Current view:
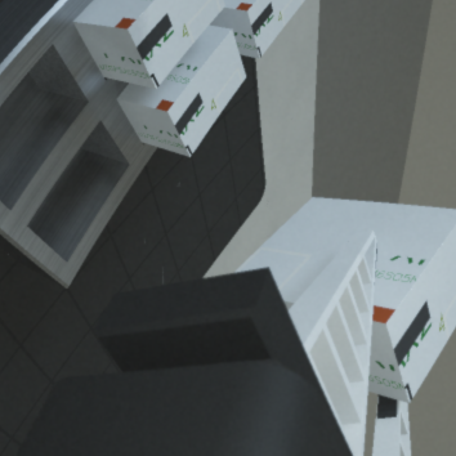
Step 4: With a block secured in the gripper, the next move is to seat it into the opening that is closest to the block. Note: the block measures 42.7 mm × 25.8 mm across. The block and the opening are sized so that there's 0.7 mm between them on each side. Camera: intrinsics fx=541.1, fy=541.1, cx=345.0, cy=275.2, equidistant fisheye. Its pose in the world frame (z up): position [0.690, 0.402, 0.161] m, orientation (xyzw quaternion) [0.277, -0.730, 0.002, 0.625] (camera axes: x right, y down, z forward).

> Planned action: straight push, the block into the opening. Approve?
Not yet. Tilt the block's back end 8° toward the bottom of the picture and 22° to the far side, pivoting on its leading end. Roll it 21° counterclockwise, as seen from its back end. Move the block 0.6 mm toward the top of the picture and 2.4 mm to the near side. Then guide it straight in.
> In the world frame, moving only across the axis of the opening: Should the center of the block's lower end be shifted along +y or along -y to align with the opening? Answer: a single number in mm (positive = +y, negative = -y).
0.2
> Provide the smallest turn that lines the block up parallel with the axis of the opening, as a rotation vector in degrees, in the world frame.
[-1, -24, 0]
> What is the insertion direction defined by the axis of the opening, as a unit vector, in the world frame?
[0.00, 0.00, -1.00]
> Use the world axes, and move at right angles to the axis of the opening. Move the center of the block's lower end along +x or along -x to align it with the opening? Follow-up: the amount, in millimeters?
2.4 mm +x
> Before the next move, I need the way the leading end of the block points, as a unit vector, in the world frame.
[-0.40, 0.01, -0.92]
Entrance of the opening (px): (81, 192)
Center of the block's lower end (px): (284, 273)
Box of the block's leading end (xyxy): [220, 197, 335, 355]
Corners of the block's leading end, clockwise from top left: (220, 285), (312, 197), (335, 264), (255, 355)
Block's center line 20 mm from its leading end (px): (340, 284)
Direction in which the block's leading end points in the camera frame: [-0.81, -0.14, 0.56]
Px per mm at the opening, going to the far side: 1.8
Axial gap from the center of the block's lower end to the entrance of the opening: 80.6 mm
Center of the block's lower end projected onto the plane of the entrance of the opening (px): (85, 195)
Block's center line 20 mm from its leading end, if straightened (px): (347, 298)
